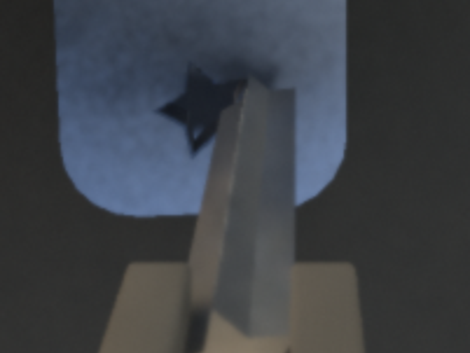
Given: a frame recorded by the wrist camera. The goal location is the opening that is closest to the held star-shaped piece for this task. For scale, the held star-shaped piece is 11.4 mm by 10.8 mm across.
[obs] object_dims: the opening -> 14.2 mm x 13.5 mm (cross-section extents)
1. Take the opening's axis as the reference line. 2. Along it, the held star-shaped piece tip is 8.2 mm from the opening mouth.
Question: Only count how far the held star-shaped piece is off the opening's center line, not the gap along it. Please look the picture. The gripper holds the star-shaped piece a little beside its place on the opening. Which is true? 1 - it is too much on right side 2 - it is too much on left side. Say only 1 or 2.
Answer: 1
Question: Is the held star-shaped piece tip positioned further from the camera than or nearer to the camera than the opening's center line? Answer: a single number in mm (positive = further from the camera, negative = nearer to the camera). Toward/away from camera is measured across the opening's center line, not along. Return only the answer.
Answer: -2
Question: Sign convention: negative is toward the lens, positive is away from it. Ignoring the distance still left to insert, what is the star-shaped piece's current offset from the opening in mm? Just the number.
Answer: -2
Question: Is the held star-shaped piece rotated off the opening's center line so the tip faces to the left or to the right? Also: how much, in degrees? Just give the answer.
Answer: right, 4°
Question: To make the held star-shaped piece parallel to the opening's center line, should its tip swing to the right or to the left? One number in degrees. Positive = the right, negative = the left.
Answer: -4
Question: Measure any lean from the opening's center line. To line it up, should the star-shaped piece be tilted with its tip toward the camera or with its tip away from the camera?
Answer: Tilt it 3° with its tip away from the camera.
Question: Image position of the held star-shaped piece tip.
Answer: (262, 110)
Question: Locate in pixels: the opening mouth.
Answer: (207, 109)
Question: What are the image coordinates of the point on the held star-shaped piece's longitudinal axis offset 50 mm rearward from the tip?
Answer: (244, 295)
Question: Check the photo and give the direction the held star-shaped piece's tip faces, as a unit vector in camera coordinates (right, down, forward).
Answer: [0.00, -0.18, 0.98]
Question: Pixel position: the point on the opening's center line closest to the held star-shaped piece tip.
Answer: (206, 126)
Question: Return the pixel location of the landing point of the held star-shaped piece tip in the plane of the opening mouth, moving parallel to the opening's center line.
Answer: (260, 94)
